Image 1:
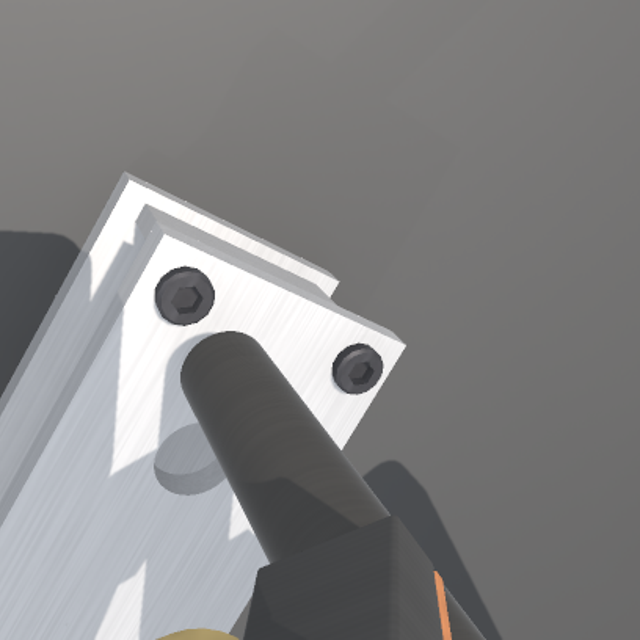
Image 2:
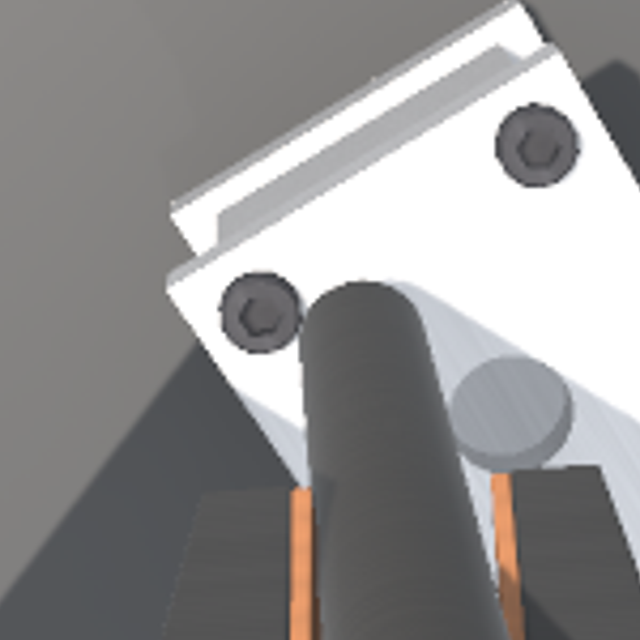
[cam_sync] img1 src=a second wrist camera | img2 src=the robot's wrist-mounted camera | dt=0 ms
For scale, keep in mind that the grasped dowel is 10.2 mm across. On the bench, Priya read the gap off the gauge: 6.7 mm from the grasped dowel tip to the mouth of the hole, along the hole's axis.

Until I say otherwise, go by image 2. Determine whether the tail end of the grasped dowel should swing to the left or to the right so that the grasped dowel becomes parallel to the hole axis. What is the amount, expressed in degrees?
Right, 1°

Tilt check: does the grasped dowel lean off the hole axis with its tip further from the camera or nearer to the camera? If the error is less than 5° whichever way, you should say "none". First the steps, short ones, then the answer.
Tip at (362, 341)
50 mm back along its center line: (406, 593)
If it were straight, that would be at (420, 609)
The difference has a component of 19.0 px nearer to the camera
At about 15.49 px/mm, that's 19.0 / 15.49 = 1.2 mm
Its tail end leans asin(1.2 / 50) = 1° that way, so its tip points further from the camera
Answer: none

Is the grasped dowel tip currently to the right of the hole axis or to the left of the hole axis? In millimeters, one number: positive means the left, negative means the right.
10.0

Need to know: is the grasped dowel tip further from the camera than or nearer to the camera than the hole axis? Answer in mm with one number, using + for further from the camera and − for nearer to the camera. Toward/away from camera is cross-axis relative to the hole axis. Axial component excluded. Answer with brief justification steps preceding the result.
Image 2: tip at (362, 341), hole at (511, 415)
Image 1: tip at (224, 372), hole at (196, 459)
Let g be the gap along the axis, d the offset away from image 2's camera, and s the offset to the right in image 2
s ≈ -10.0 mm
In image 2 it looks -9.8 mm out along the axis: 0.37 g + 0.93 d + 0.07 s = -9.8
In image 1 it looks -7.6 mm out along the axis: 0.6 g + 0.36 d + 0.71 s = -7.6
Solving: g = 6.6 mm, d = -12.4 mm
Answer: -12.4
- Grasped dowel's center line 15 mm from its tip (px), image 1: (267, 439)
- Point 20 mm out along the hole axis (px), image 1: (241, 564)
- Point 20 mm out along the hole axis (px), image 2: (545, 506)
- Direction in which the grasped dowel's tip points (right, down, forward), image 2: [-0.12, -0.28, 0.95]
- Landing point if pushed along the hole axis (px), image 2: (356, 316)
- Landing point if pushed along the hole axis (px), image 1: (209, 346)
